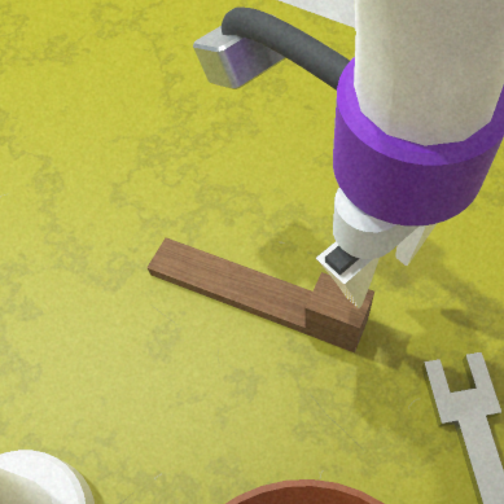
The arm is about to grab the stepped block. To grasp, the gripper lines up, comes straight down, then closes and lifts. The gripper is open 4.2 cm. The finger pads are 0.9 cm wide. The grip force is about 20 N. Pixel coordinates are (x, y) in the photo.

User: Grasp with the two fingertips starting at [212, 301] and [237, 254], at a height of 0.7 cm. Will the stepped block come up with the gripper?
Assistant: Yes
